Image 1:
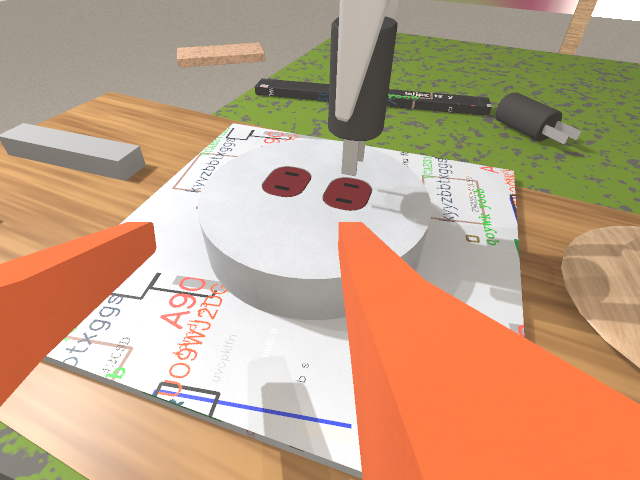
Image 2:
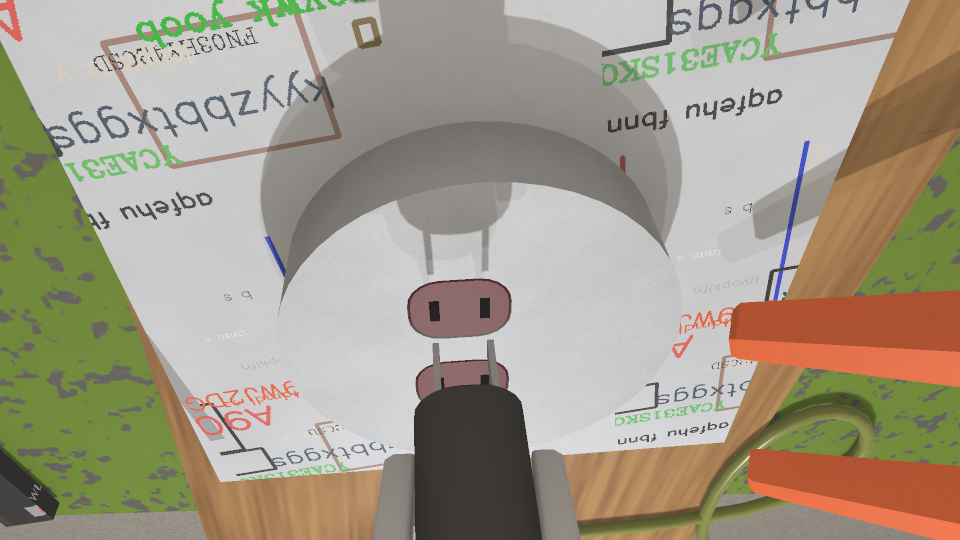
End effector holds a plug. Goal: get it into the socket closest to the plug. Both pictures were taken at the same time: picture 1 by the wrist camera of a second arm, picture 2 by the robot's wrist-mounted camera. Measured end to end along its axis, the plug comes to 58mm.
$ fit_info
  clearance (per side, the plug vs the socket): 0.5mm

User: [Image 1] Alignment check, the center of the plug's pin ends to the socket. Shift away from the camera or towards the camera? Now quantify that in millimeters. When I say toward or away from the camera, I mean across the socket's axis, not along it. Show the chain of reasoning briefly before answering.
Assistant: Image 1: leading end at [352, 167], socket at [347, 192]
Image 2: leading end at [463, 349], socket at [459, 309]
Let g be the gap along the axis, d the offset away from image 1's camera, and s the offset to the right in image 1
s ≈ 1.3 mm
In image 1 it looks 11.4 mm out along the axis: 0.82 g + 0.57 d = 11.4
In image 2 it looks 0.0 mm across the axis (right is positive): -0.98 d - 0.19 s = 0.0
Solving: g = 14.1 mm, d = -0.3 mm
Final answer: 0.3 mm away
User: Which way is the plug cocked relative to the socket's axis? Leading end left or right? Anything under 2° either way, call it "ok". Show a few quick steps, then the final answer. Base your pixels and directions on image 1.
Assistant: Leading end at [352, 167]
30 mm back along its center line: [358, 100]
If it were straight, that would be at [357, 100]
The difference has a component of 0.6 px right
At about 2.58 px/mm, that's 0.6 / 2.58 = 0.2 mm
Its tail end leans asin(0.2 / 30) = 0° that way
Final answer: ok
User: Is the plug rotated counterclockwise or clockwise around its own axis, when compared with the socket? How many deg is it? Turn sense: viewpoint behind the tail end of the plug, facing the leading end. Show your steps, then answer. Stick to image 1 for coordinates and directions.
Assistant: Across its leading end, its midline runs from [345, 165] to [359, 168]
Matched to the socket, that would run from [345, 165] to [359, 168]
So it's rolled about 0°
Final answer: 0°
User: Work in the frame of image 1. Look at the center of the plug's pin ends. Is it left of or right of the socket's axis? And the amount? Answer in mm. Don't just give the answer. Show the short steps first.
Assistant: Leading end at [352, 167], socket at [347, 192]
Gap along the axis ≈ 14.0 mm
Pushed straight in, it lands at [350, 193]
Its miss has a component of 2.9 px right
Scale that way ≈ 2.15 px/mm
Offset = 2.9 / 2.15 = 1.3 mm
Final answer: 1.3 mm right
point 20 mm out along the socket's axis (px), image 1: [350, 154]
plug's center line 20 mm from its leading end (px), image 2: [469, 420]
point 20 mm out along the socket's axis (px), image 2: [465, 372]
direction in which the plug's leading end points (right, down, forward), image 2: [-0.08, -0.68, 0.73]
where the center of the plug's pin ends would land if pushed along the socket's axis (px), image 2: [459, 306]
